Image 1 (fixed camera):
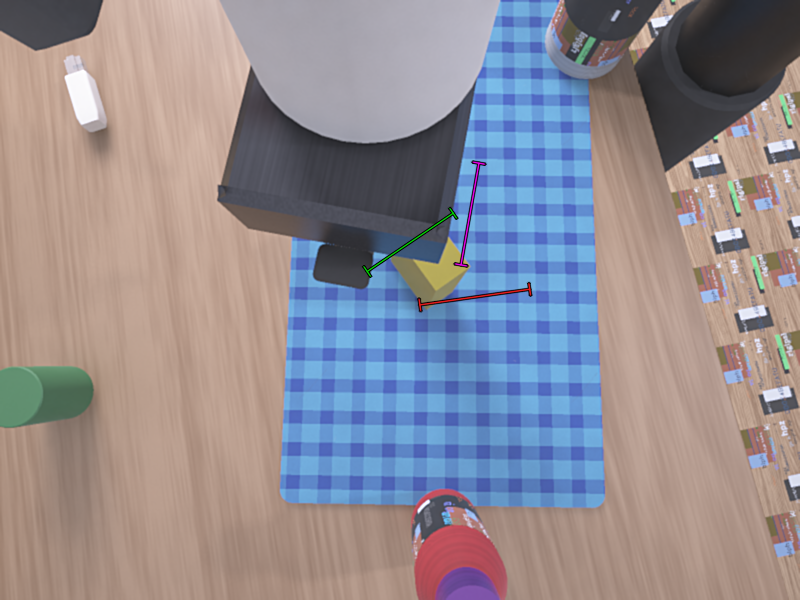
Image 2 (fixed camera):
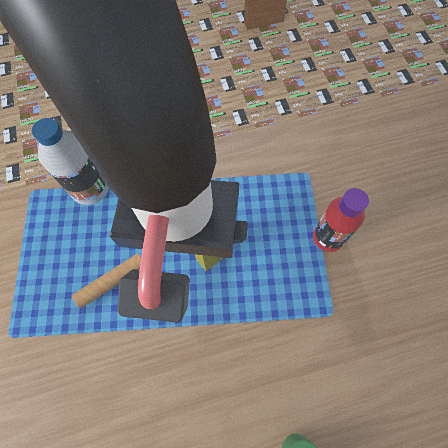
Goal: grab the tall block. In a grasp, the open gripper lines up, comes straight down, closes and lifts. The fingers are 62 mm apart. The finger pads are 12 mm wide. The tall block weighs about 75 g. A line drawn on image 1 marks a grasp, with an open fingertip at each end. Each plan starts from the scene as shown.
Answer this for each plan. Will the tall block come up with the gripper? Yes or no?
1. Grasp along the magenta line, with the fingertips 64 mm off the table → No
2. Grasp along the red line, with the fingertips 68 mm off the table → No
